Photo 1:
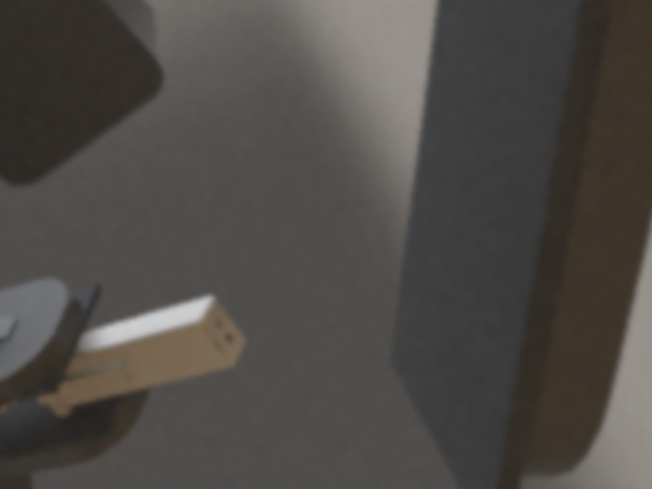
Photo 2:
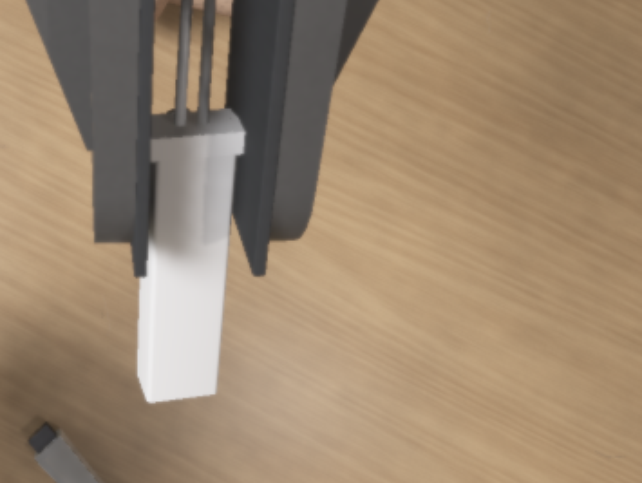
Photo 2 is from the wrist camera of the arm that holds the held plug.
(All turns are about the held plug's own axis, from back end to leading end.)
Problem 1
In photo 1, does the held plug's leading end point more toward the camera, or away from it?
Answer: Toward
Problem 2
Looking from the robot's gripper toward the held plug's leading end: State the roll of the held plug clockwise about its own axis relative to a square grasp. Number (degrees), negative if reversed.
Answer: -10
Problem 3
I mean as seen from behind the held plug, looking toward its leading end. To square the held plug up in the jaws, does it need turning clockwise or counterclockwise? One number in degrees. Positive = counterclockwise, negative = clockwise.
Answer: -10
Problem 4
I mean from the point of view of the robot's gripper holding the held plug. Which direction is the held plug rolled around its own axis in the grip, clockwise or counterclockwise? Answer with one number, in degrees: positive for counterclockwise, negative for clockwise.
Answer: 10
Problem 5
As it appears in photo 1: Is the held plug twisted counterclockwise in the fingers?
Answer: No
